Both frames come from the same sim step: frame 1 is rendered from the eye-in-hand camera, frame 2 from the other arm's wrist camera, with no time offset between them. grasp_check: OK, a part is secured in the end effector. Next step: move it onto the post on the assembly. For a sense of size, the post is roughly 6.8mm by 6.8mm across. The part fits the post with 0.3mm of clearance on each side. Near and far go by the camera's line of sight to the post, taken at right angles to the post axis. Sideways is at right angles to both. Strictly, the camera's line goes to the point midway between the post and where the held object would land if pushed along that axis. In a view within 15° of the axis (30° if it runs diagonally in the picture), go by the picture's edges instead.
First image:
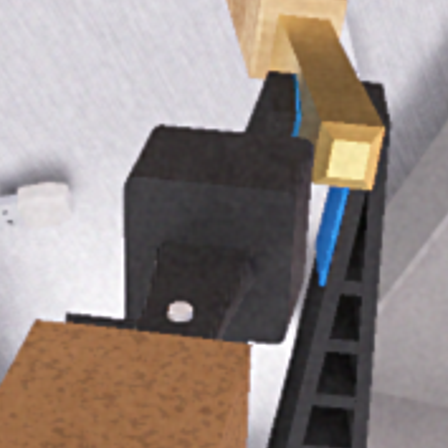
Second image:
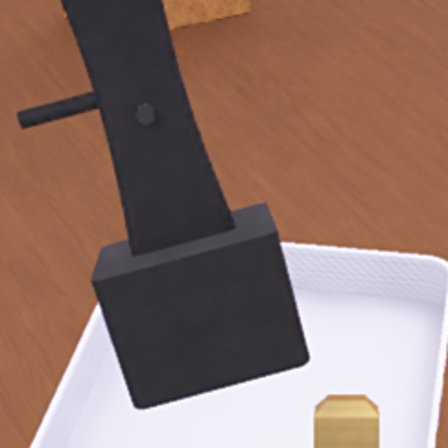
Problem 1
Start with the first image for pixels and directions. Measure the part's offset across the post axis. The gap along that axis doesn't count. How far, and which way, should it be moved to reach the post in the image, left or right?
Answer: 13.3 mm right
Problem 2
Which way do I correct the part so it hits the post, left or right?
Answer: right
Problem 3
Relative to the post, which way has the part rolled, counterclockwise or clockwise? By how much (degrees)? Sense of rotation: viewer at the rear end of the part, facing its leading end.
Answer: 6° counterclockwise
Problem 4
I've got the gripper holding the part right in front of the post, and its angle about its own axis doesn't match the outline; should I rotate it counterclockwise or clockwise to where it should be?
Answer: Rotate it 6° clockwise.
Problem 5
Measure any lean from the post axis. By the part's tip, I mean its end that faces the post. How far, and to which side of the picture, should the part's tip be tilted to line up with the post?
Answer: 16° to the left
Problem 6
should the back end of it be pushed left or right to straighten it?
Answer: right
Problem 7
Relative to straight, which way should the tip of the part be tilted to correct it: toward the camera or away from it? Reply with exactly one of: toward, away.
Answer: away
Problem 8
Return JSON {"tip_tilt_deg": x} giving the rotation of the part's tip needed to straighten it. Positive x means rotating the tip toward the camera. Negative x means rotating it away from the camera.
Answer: {"tip_tilt_deg": -2}
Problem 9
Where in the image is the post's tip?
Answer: x=348, y=160
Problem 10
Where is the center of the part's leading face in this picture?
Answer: x=229, y=206
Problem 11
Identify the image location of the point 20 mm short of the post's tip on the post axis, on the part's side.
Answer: x=376, y=225
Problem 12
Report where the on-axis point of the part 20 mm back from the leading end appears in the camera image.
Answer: x=190, y=301
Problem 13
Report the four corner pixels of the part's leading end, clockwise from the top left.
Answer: x=150, y=122, x=315, y=137, x=304, y=287, x=149, y=270
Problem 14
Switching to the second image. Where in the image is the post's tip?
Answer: x=346, y=397
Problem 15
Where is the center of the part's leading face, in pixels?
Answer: x=220, y=363
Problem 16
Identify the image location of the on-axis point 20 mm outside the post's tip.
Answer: x=346, y=193
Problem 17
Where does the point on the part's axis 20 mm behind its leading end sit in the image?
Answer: x=159, y=155
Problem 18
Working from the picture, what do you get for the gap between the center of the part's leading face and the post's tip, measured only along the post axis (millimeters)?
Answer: 4.1
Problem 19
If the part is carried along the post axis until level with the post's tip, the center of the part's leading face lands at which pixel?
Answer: x=222, y=405
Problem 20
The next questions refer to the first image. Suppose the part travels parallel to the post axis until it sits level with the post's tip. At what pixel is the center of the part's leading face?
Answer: x=226, y=193
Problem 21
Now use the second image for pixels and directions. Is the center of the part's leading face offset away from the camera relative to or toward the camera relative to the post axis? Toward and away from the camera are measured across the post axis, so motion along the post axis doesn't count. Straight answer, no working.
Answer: Toward
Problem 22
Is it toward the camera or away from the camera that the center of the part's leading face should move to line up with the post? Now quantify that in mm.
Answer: 4.3 mm away
